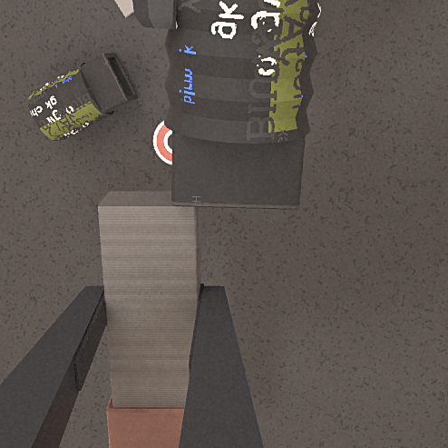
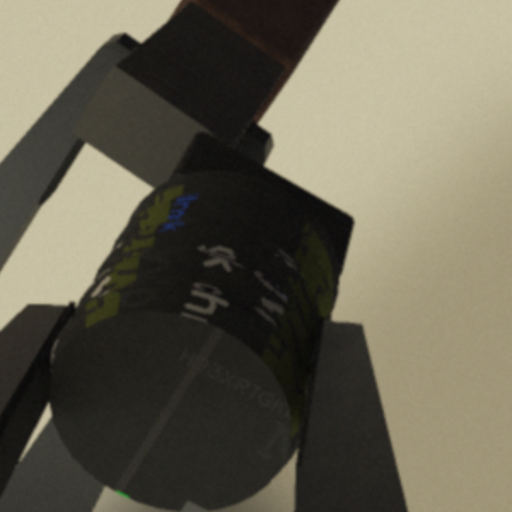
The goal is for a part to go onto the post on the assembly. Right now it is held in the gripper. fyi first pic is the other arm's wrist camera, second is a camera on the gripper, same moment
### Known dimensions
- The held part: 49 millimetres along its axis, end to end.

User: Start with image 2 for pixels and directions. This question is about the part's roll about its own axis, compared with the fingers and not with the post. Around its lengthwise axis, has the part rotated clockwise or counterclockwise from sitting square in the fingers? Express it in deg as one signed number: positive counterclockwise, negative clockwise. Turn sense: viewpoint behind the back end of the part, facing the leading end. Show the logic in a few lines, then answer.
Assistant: Across its leading end, its midline runs from [170, 176] to [327, 264]
Square in the fingers, that would run from [161, 213] to [339, 228]
So it's rolled about 28° clockwise
Answer: -28
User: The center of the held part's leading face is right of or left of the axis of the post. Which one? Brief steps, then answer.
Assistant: Leading end at [250, 221], post at [151, 140]
Gap along the axis ≈ 1.4 mm
Pushed straight on, it lands at [251, 217]
Its miss has a component of 96.2 px right
Scale that way ≈ 6.84 px/mm
Offset = 96.2 / 6.84 = 14.1 mm
Answer: Right
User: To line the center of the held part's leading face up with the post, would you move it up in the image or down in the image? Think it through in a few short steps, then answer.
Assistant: Leading end at [250, 221], post at [151, 140]
Gap along the axis ≈ 1.4 mm
Pushed straight on, it lands at [251, 217]
Its miss has a component of 74.8 px down in the image
Scale that way ≈ 6.61 px/mm
Offset = 74.8 / 6.61 = 11.3 mm
Answer: Up
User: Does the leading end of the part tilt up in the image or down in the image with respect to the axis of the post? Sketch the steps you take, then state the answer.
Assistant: Leading end at [250, 221]
30 mm back along its center line: [206, 326]
If it were straight, that would be at [204, 306]
The difference has a component of 21.0 px down in the image
At about 7.41 px/mm, that's 21.0 / 7.41 = 2.8 mm
Its back end leans asin(2.8 / 30) = 5° that way, so its leading end points up in the image
Answer: Up
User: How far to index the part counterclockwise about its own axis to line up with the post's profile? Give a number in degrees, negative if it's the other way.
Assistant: -4
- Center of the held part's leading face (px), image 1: [234, 193]
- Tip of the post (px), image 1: [150, 198]
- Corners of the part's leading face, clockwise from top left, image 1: [174, 178], [289, 182], [300, 210], [171, 206]
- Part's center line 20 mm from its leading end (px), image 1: [238, 99]
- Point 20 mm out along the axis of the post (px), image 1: [145, 104]
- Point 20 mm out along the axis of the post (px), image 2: [112, 185]
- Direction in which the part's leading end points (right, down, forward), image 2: [0.09, -0.45, 0.89]
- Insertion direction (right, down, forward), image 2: [0.10, -0.36, 0.93]
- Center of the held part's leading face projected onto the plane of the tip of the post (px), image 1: [234, 200]
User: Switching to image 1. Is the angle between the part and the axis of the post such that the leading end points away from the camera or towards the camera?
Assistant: Away
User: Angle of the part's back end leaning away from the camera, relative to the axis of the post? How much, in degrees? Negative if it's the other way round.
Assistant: -5
